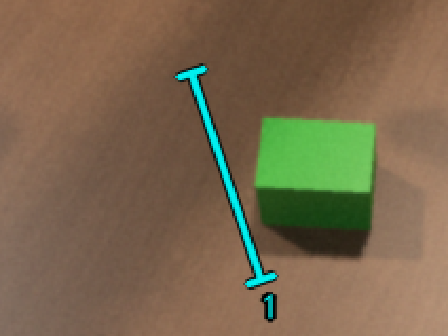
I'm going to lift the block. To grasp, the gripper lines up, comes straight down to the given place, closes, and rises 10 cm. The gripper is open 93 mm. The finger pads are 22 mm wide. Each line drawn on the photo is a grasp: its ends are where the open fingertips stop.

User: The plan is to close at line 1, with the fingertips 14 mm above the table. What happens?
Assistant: It slips out as the fingers close.
